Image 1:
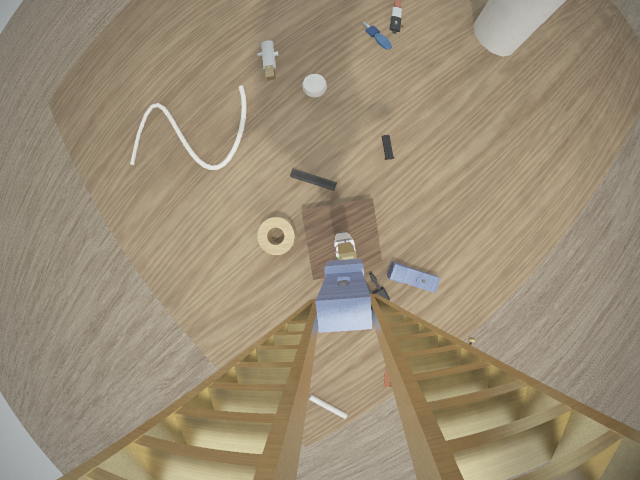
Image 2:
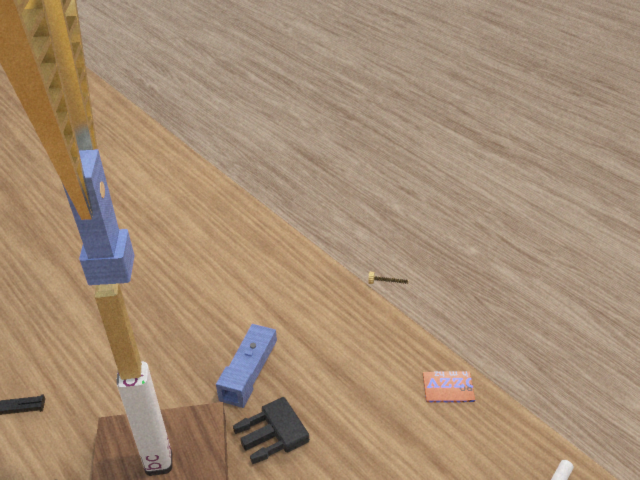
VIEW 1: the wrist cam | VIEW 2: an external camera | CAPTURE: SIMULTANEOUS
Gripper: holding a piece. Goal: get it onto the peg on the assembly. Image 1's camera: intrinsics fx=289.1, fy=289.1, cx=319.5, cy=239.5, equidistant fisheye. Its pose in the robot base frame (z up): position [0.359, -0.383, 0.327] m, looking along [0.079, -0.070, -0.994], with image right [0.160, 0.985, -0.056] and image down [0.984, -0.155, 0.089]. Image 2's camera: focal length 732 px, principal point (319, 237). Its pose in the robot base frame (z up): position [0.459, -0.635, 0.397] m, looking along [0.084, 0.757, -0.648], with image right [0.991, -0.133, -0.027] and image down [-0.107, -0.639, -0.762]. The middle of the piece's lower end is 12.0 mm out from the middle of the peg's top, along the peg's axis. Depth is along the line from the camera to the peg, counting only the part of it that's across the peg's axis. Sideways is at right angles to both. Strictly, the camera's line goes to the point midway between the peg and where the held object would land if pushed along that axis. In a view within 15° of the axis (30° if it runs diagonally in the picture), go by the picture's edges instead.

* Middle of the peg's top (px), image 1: (348, 262)
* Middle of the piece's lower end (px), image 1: (345, 276)
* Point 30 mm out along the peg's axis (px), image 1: (351, 272)
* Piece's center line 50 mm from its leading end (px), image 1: (344, 306)
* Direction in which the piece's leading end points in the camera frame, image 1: [0.09, -0.10, 0.99]
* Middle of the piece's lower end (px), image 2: (111, 269)
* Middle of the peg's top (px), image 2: (105, 285)
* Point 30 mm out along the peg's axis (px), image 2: (90, 236)
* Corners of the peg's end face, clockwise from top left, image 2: (97, 280), (114, 279), (113, 290), (96, 292)
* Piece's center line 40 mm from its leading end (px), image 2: (91, 201)
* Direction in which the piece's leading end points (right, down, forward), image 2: [0.02, 0.74, 0.67]
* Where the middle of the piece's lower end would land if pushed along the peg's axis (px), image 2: (117, 288)
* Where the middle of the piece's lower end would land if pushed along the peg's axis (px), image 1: (344, 272)

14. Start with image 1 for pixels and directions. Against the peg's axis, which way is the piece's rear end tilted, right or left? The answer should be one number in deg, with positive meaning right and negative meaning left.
-2

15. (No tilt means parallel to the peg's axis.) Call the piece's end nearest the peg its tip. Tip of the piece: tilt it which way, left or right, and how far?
2° to the left

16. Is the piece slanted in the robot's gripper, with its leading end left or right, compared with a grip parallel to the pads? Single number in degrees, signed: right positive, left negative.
2

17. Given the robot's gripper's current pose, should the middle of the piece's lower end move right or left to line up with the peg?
Right

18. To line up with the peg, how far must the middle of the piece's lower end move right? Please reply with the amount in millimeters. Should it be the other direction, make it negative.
2.1

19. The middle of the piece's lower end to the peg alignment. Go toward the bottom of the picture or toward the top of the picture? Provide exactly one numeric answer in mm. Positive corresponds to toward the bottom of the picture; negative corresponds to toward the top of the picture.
-5.9

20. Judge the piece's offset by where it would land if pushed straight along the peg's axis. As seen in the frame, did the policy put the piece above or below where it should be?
Below

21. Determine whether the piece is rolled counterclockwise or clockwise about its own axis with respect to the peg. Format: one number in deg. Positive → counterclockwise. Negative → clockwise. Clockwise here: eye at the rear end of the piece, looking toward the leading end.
-4
